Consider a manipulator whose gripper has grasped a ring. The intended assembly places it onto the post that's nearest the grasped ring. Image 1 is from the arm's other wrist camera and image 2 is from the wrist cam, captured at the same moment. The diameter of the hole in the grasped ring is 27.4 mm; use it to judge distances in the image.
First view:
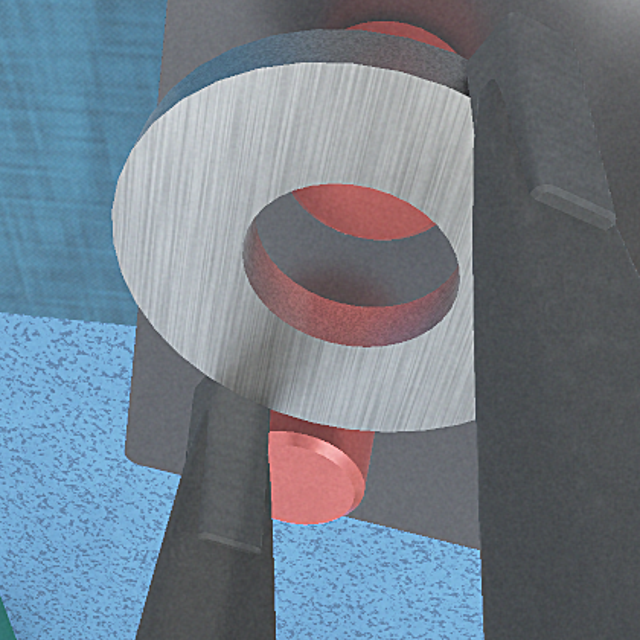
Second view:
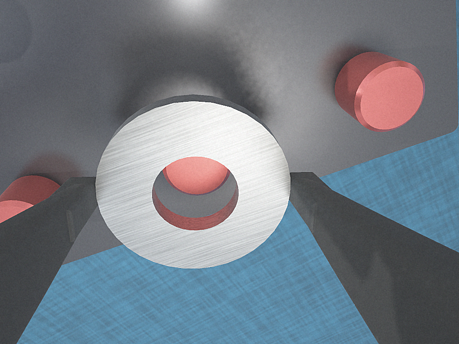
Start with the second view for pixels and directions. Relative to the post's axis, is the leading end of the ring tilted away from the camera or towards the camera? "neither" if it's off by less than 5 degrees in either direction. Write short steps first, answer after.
Leading end at (195, 184)
10 mm back along its center line: (195, 199)
If it were straight, that would be at (195, 199)
The difference has a component of 0.0 px away from the camera
At about 2.73 px/mm, that's 0.0 / 2.73 = 0.0 mm
Its rear end leans asin(0.0 / 10) = 0° that way
Answer: neither
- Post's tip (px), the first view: (369, 177)
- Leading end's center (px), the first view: (358, 231)
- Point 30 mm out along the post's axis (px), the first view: (332, 336)
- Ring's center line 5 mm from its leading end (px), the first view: (352, 257)
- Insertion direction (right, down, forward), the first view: [0.15, -0.58, 0.80]
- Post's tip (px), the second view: (197, 167)
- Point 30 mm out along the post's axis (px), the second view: (198, 214)
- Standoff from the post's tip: 11.9 mm
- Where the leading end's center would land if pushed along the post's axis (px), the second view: (195, 168)
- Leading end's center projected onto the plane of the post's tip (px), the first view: (372, 174)
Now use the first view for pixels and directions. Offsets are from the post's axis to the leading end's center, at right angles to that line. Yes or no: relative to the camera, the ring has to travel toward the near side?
No
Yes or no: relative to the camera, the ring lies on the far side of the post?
No
